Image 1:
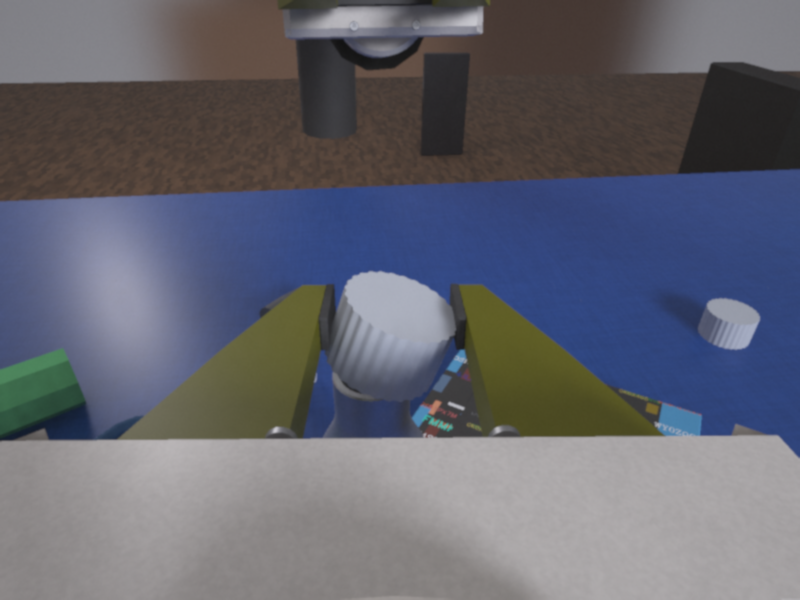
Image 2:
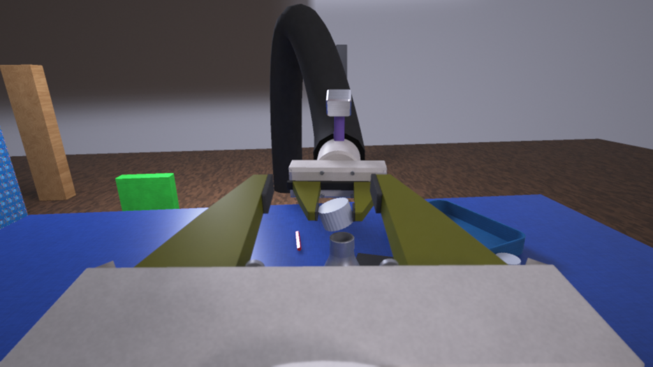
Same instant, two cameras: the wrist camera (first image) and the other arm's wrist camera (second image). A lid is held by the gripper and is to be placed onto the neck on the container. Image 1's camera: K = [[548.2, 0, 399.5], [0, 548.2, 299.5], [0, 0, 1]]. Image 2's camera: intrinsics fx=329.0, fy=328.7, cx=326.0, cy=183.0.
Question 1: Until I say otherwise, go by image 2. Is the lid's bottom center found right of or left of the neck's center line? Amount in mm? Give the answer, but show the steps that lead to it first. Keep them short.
Bottom at (339, 222), neck at (341, 237)
Gap along the axis ≈ 11.1 mm
Pushed straight on, it lands at (339, 233)
Its miss has a component of 2.4 px left
Scale that way ≈ 1.03 px/mm
Offset = 2.4 / 1.03 = 2.3 mm
Answer: left, 2.3 mm

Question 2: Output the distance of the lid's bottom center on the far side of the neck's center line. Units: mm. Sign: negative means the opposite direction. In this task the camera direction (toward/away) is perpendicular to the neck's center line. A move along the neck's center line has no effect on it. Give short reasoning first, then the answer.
Image 2: bottom at (339, 222), neck at (341, 237)
Image 1: bottom at (379, 361), neck at (371, 372)
Let g be the gap along the axis, d the offset away from image 2's camera, and s the offset to the right in image 2
s ≈ -2.4 mm
In image 2 it looks 13.6 mm out along the axis: 0.89 g + 0.45 d = 13.6
In image 1 it looks 3.1 mm out along the axis: 0.76 g - 0.65 d + 0.01 s = 3.1
Solving: g = 11.1 mm, d = 8.2 mm
Answer: 8.2

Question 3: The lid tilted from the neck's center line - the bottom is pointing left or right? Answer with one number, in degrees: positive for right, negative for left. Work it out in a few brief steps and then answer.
Bottom at (339, 222)
10 mm back along its center line: (335, 213)
If it were straight, that would be at (339, 213)
The difference has a component of 3.3 px left
At about 1.04 px/mm, that's 3.3 / 1.04 = 3.2 mm
Its tail end leans asin(3.2 / 10) = 19° that way, so its bottom points right
Answer: 19
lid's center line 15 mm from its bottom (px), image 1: (396, 318)
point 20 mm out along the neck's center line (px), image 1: (370, 317)
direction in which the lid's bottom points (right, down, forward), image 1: [-0.33, 0.81, 0.49]
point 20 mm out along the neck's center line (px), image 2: (341, 217)
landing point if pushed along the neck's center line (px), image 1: (379, 391)
